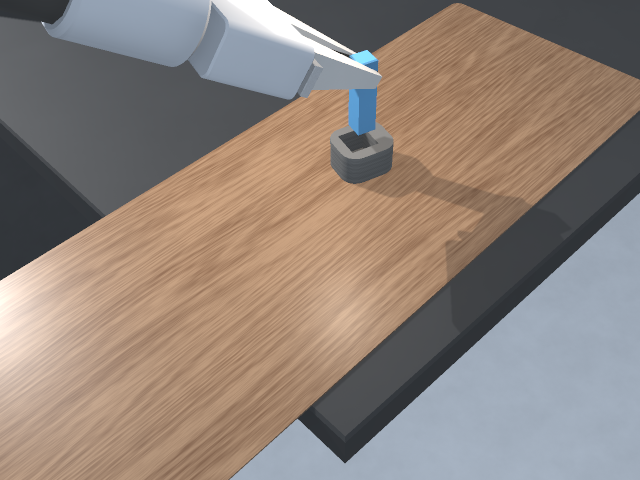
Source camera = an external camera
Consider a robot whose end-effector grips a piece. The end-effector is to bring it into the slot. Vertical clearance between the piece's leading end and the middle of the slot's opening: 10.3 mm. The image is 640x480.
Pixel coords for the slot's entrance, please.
(358, 139)

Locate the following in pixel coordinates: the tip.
(361, 127)

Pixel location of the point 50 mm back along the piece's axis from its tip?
(363, 68)

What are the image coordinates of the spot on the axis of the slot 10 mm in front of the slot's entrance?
(358, 129)

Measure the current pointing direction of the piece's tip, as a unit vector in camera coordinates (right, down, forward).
[0.02, 0.68, 0.73]

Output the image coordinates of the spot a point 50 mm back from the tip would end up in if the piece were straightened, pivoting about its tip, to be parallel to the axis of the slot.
(363, 68)

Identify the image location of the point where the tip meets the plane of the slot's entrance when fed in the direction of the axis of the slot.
(361, 139)

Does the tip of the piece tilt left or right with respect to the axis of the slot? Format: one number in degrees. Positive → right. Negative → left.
0

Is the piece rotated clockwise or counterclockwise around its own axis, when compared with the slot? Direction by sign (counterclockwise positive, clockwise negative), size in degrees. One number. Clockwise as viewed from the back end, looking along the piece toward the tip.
0

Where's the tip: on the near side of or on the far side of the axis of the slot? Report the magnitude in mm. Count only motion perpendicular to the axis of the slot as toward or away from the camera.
Far side, 0.9 mm

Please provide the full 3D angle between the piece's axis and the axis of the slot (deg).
0°
